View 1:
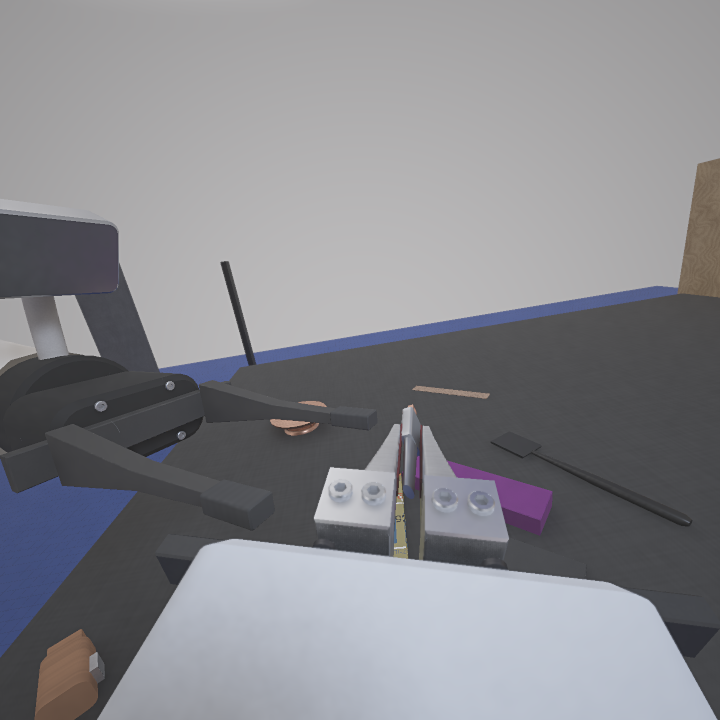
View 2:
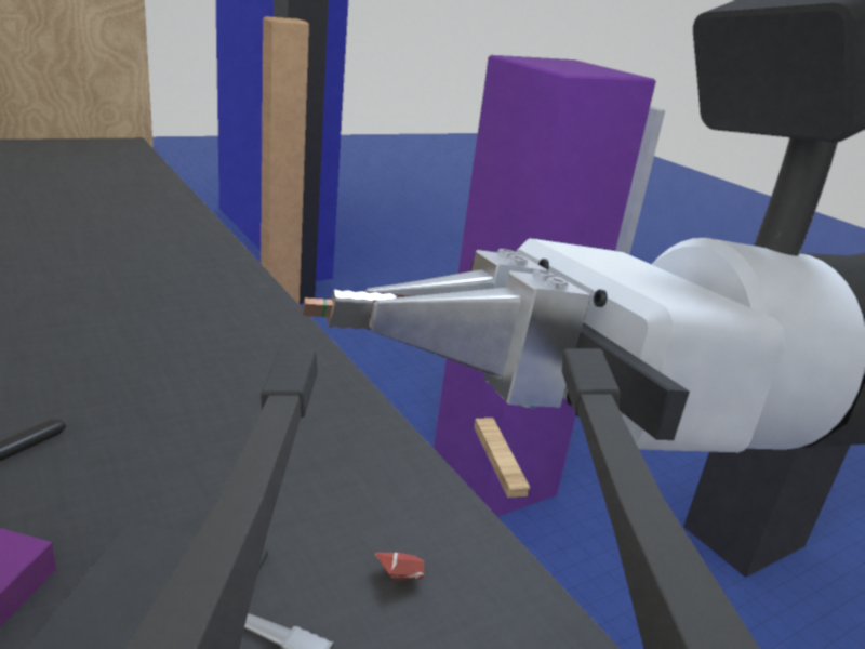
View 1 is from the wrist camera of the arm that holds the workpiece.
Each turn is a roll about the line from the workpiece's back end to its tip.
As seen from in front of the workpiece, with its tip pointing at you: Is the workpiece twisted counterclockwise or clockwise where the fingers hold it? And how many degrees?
Clockwise, 23.5°

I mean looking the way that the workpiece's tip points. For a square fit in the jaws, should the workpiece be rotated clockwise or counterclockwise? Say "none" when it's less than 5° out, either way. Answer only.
Clockwise

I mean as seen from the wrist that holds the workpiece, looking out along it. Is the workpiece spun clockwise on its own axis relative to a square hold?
No
